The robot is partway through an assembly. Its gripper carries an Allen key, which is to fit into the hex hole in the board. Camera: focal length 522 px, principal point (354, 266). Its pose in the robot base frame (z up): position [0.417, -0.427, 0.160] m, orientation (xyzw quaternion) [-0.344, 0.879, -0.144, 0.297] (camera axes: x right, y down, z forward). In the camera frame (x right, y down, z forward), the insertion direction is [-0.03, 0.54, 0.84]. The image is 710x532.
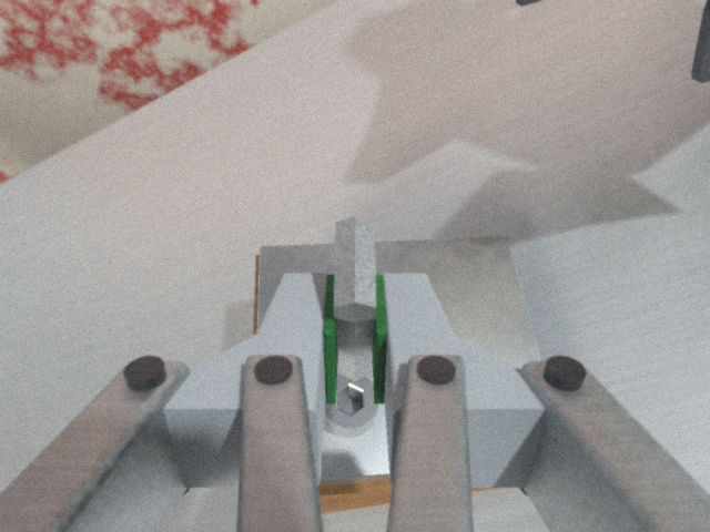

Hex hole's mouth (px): (350, 399)
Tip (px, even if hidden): (354, 365)
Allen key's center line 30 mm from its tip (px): (354, 294)
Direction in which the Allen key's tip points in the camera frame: [0.00, 0.50, 0.86]
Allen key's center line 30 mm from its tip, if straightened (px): (361, 287)
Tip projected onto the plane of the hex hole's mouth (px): (350, 416)
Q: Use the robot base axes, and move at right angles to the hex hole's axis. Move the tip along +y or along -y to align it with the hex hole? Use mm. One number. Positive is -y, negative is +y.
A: 3
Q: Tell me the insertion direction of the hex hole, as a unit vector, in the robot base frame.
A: [0.26, 0.37, -0.89]
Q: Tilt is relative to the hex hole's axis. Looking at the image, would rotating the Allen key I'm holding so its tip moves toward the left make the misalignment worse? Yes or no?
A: No
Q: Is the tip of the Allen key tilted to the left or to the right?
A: The tip is tilted to the right.
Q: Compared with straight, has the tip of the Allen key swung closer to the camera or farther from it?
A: farther
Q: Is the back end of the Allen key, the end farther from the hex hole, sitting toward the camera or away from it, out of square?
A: Toward the camera
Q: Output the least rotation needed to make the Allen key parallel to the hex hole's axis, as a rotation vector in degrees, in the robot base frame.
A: [3, 0, 1]
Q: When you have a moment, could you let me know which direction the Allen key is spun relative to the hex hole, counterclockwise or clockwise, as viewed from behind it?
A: Clockwise
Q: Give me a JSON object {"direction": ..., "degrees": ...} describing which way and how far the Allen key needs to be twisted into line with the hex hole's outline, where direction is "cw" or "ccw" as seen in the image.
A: {"direction": "ccw", "degrees": 4}
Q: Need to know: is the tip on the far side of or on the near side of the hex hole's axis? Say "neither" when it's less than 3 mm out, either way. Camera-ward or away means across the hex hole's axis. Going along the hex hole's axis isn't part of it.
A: Near side
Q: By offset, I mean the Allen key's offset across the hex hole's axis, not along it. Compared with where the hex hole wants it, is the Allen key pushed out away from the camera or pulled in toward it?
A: Pulled in
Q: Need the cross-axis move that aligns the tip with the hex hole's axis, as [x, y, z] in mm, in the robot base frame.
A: [3.5, -2.7, -0.1]
